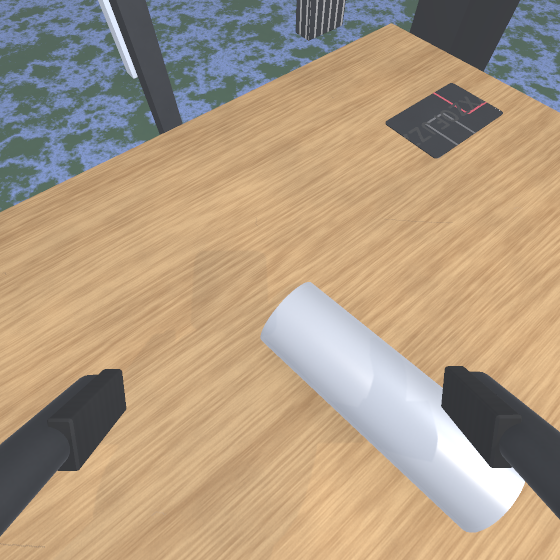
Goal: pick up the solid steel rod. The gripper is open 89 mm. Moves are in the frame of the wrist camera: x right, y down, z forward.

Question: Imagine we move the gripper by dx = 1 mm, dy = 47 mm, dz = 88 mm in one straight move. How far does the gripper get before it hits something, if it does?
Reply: About 42 mm

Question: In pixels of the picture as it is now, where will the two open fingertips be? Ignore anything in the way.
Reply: [201, 423] and [365, 422]

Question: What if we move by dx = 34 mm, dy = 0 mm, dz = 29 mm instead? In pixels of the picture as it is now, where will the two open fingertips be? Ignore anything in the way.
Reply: [253, 364] and [497, 361]

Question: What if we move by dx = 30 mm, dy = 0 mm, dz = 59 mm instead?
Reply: [250, 347] and [446, 345]

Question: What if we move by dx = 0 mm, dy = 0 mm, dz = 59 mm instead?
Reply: [184, 347] and [379, 345]

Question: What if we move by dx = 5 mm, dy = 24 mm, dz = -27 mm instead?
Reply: [90, 551] and [533, 549]

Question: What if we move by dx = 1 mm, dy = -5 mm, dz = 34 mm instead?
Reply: [168, 347] and [401, 345]

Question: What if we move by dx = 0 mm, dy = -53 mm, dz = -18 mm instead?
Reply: [87, 182] and [481, 177]
